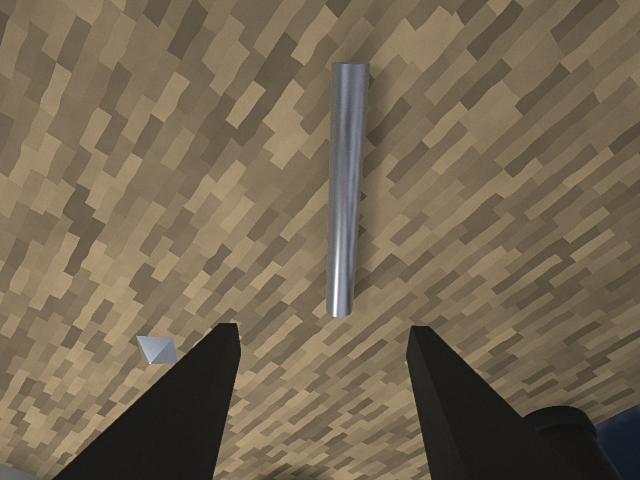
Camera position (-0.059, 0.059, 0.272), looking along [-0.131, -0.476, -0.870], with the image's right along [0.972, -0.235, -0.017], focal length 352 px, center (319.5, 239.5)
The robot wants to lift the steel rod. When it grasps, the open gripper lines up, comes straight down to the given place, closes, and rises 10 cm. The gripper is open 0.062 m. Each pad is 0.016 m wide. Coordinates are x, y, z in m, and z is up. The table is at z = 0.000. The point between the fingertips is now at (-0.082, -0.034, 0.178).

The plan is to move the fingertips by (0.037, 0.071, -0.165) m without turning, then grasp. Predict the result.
It swings in the fingers, since they grip too far from its center of mass.

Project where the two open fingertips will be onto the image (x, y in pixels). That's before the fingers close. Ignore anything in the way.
(309, 69) and (402, 70)

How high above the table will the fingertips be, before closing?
0.012 m

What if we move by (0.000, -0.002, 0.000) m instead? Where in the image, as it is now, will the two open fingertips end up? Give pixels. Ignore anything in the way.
(241, 341) and (408, 344)

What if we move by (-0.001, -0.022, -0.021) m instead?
(263, 339) and (401, 341)
